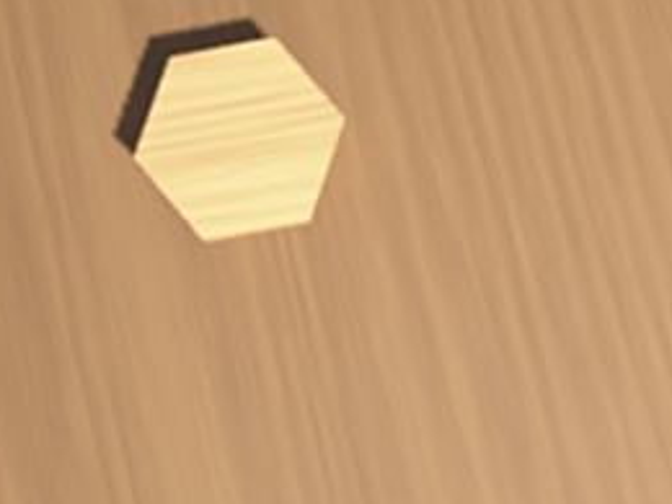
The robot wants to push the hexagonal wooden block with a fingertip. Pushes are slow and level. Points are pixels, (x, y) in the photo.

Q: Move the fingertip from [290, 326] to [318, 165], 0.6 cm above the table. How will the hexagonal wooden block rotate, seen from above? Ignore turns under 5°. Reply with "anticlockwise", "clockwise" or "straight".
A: anticlockwise
